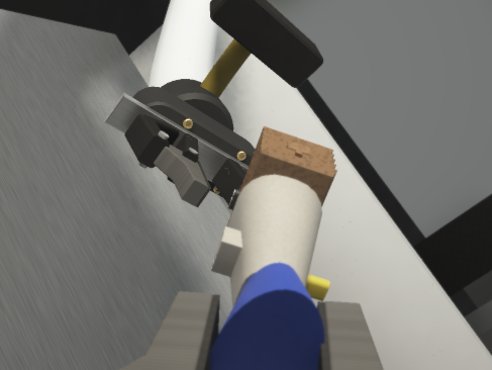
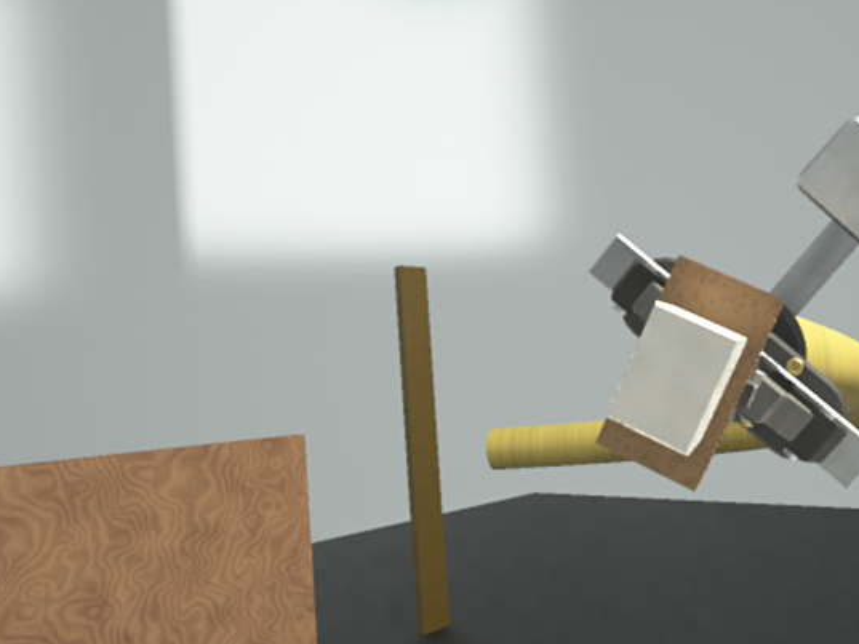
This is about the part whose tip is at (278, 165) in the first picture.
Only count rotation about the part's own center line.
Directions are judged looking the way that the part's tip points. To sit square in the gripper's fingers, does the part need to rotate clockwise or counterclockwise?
counterclockwise

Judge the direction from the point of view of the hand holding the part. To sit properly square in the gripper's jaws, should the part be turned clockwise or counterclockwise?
counterclockwise
